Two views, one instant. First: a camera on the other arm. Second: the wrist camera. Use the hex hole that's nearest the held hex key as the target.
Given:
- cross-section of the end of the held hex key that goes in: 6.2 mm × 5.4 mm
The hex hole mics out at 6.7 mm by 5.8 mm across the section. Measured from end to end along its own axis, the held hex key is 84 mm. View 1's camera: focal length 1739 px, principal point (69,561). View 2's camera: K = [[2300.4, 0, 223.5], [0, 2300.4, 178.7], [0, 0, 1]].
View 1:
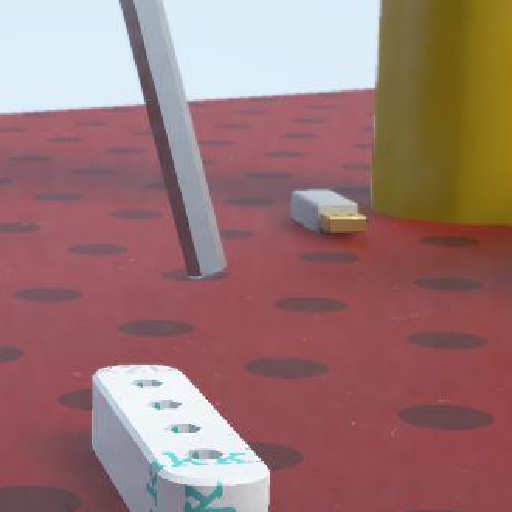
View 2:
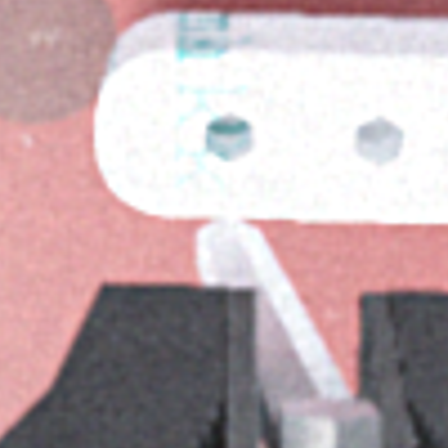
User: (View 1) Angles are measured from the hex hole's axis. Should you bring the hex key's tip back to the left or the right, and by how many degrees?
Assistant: The left, 15°
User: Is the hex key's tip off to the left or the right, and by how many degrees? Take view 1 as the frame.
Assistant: The right, 15°
